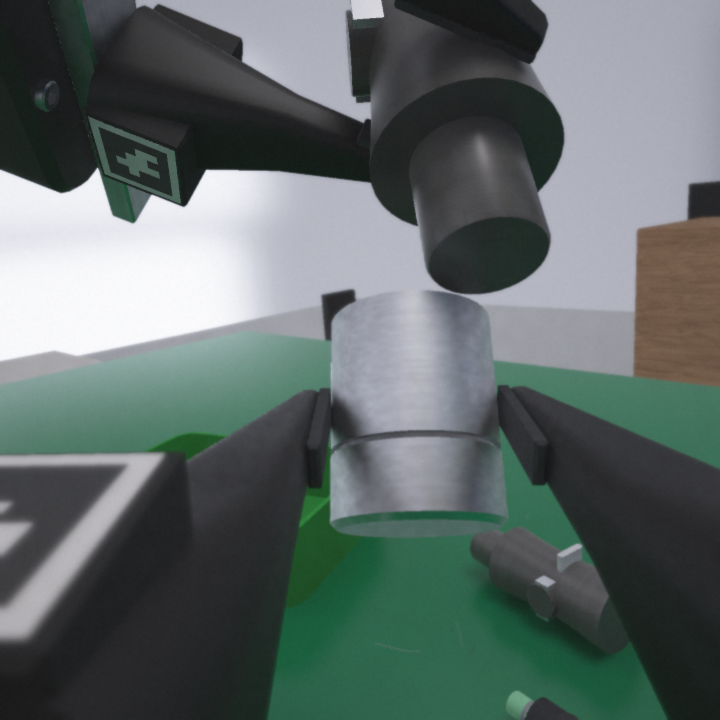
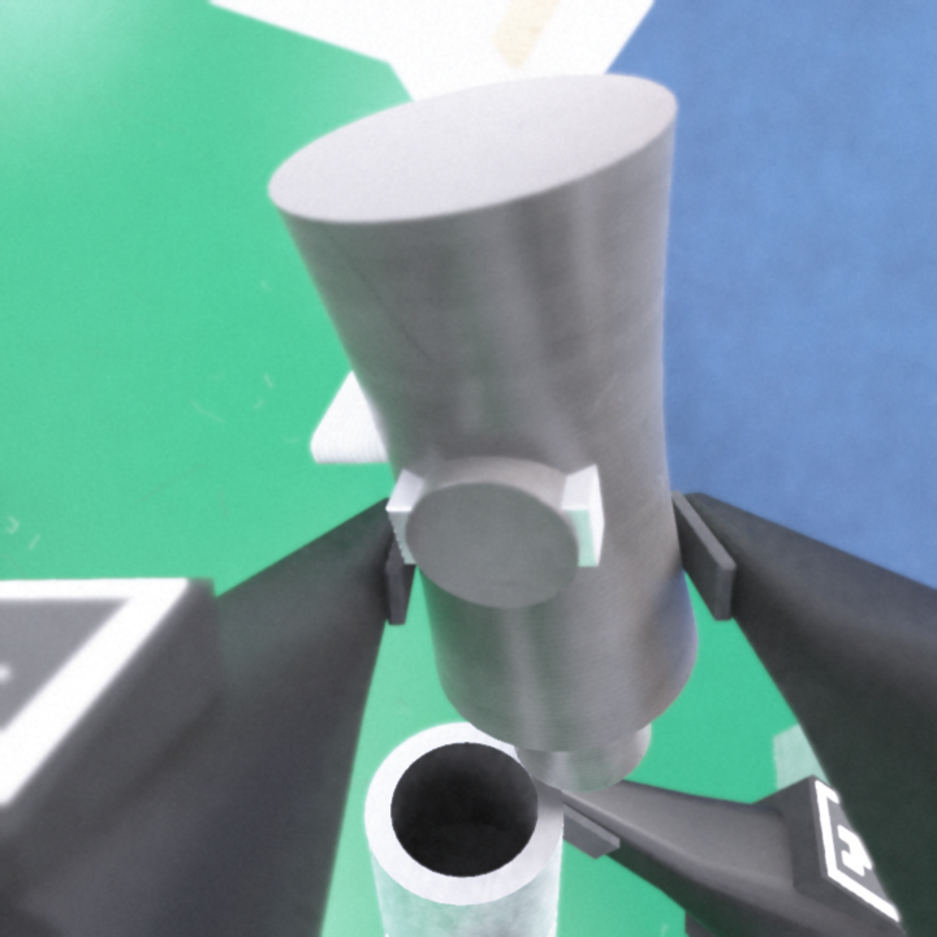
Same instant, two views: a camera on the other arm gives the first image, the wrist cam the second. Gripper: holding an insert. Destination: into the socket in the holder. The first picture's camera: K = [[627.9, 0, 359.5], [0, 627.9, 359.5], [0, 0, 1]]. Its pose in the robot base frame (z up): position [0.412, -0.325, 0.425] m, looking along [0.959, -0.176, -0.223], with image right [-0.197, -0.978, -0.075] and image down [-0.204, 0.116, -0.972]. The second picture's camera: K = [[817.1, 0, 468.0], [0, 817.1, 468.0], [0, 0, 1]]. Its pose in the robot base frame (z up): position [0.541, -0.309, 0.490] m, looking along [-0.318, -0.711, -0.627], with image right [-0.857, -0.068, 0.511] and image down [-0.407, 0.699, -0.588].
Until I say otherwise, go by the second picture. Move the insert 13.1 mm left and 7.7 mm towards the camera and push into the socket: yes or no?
No. Tilt the insert's tail end 10 deg right and 3 deg away from the camera, pivoting on its tip. Then make that move, and slide it straight in.
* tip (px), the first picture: (488, 258)
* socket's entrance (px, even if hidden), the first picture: (409, 326)
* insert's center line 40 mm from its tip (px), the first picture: (441, 62)
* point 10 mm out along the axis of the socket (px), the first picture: (407, 264)
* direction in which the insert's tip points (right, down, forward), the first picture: [0.08, 0.86, -0.50]
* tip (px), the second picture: (580, 731)
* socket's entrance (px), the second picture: (464, 804)
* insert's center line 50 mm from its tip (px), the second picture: (510, 365)
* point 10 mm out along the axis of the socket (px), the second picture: (461, 749)
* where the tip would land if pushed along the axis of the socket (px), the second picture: (579, 751)
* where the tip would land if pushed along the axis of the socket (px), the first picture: (491, 285)
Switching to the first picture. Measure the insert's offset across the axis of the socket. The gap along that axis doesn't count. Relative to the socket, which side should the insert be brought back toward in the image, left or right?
Left
